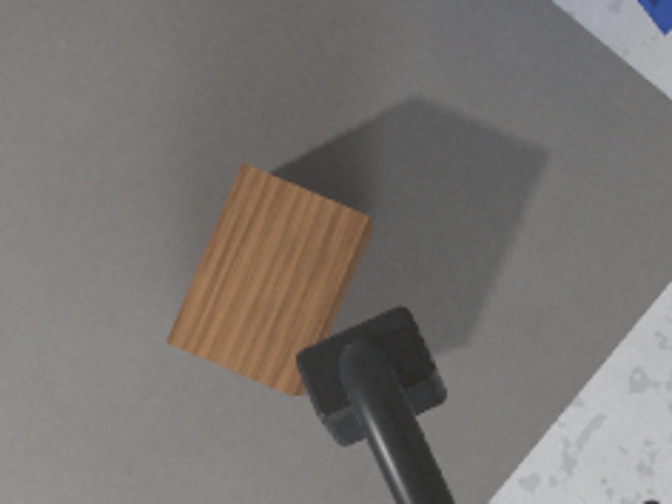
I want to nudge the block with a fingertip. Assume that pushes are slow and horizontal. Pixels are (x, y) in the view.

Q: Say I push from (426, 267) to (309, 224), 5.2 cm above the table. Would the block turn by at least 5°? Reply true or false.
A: true
